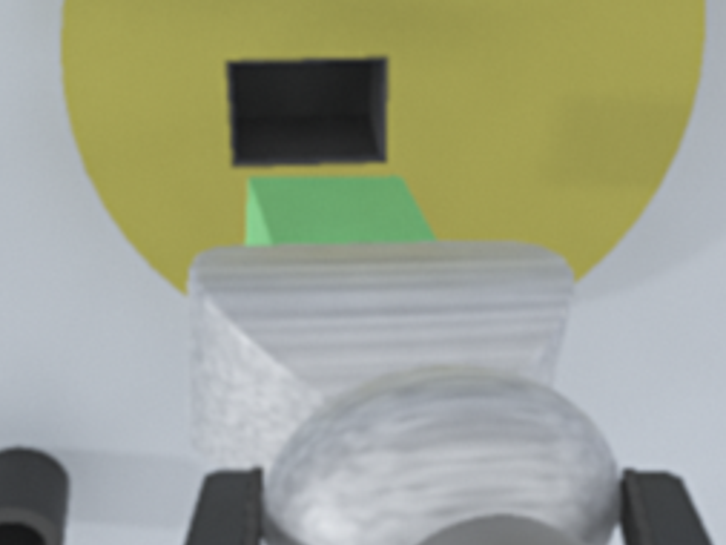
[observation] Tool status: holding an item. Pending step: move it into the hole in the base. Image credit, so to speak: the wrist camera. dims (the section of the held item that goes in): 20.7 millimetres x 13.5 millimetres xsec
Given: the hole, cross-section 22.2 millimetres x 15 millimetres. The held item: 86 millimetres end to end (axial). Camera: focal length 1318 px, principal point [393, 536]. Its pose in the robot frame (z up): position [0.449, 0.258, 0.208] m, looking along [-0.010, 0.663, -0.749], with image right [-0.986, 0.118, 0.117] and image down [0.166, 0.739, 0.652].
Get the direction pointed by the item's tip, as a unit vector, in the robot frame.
[0.12, -0.02, -0.99]
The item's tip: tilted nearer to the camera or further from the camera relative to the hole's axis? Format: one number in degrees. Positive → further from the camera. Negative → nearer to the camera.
-1
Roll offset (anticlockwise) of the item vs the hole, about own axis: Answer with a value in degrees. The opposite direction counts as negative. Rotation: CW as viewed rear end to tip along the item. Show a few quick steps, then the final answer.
Across its tip, its midline runs from [249, 221] to [391, 219]
Matched to the hole, that would run from [249, 227] to [391, 213]
So it's rolled about 5° clockwise
Answer: -5
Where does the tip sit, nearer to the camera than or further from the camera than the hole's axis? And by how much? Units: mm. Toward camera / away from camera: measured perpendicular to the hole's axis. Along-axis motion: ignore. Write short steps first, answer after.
Tip at [321, 220], hole at [308, 113]
Gap along the axis ≈ 26.9 mm
Pushed straight in, it lands at [307, 136]
Its miss has a component of 22.4 px further from the camera
Scale that way ≈ 6.4 px/mm
Offset = 22.4 / 6.4 = 3.5 mm
Answer: 3.5 mm further
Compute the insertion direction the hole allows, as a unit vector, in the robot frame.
[0.00, 0.00, -1.00]
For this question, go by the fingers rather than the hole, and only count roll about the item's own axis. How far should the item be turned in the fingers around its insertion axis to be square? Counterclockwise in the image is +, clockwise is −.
5°
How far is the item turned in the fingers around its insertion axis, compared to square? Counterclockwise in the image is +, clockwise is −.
-5°
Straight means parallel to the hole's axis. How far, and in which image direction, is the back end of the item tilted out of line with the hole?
7° to the right
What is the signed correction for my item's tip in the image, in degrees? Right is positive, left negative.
7°
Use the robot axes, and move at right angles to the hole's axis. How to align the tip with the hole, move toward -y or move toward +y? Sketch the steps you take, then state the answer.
Move to the right ≈ 0.7 mm, along [-1.00, 0.00, 0.00]
Move further from the camera ≈ -3.5 mm, along [0.00, 1.00, 0.00]
y: 0.7 × 0.0 + -3.5 × 1.0 = -3.5 mm
Answer: -y
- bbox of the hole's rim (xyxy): [230, 61, 383, 163]
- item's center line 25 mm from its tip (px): [362, 317]
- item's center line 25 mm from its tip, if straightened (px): [336, 318]
